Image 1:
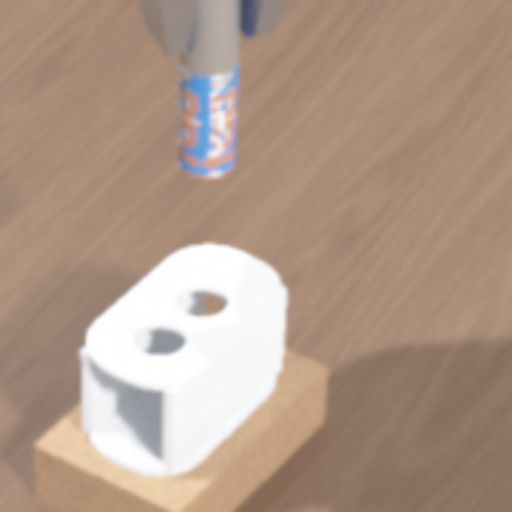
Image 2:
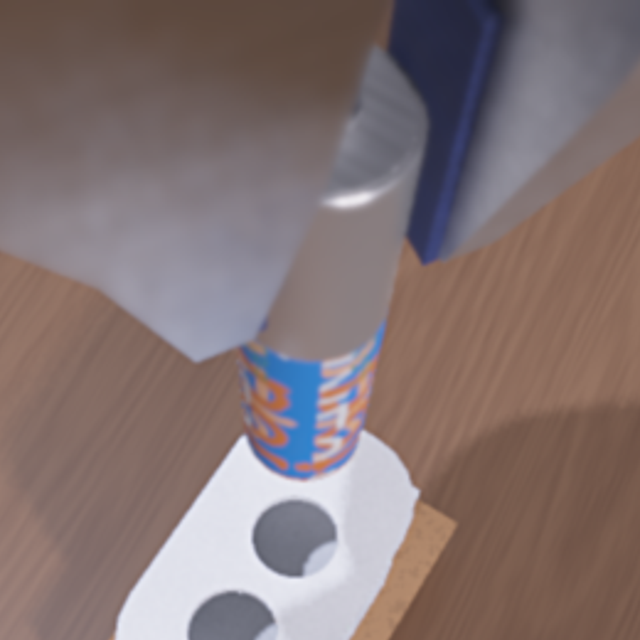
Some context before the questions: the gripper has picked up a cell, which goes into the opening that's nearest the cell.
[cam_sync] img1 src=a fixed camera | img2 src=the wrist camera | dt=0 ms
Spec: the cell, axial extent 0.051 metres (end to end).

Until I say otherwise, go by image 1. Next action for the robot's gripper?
It's lined up and straight, so guide it straight in.
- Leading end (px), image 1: (205, 163)
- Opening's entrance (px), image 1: (201, 301)
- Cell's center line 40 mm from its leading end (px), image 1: (209, 18)
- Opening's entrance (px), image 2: (295, 536)
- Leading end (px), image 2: (302, 428)
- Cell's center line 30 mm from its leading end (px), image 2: (312, 284)
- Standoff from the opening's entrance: 42.3 mm
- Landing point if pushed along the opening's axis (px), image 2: (295, 536)
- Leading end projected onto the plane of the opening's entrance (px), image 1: (202, 301)
